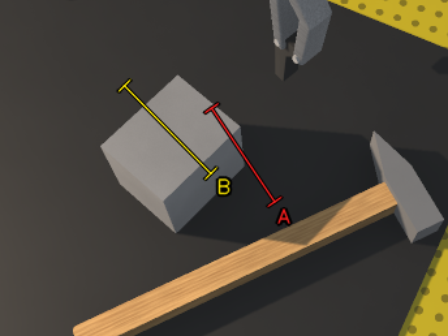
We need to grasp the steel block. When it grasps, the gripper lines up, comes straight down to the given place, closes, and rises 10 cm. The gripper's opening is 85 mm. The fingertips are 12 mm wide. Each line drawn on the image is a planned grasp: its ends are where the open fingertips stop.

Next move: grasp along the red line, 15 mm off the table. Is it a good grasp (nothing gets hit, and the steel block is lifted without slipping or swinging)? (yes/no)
no
